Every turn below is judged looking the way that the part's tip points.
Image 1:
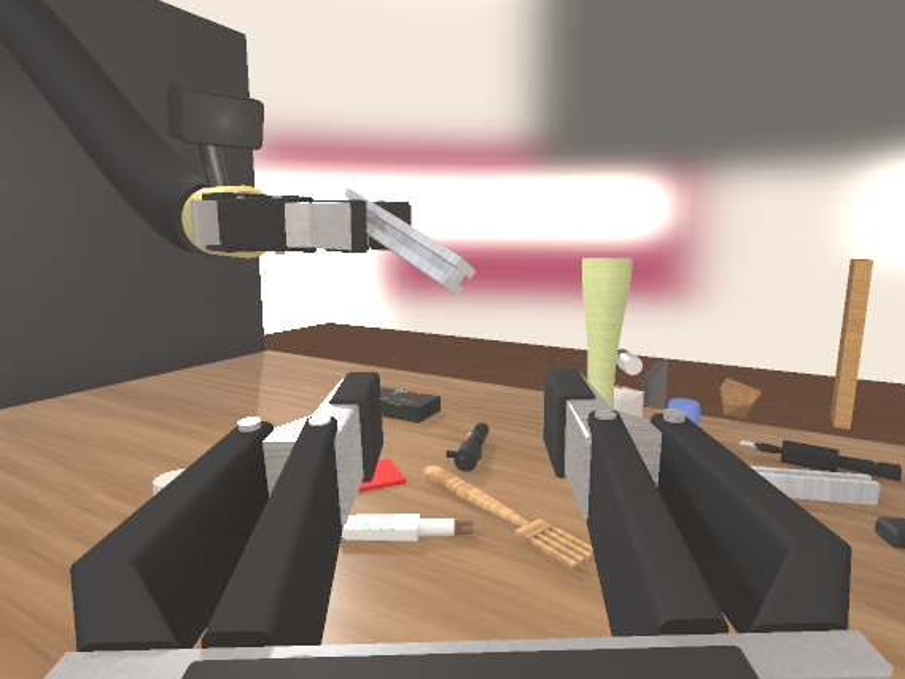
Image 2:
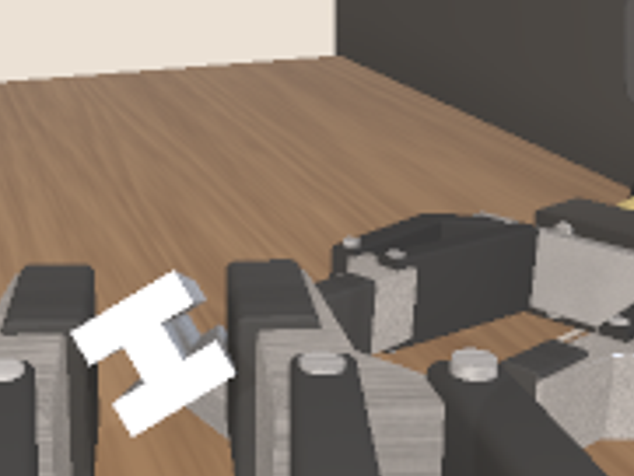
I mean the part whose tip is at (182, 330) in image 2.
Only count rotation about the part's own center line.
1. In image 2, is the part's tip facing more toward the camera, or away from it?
away
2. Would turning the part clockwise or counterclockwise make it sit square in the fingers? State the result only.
clockwise
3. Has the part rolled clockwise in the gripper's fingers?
no
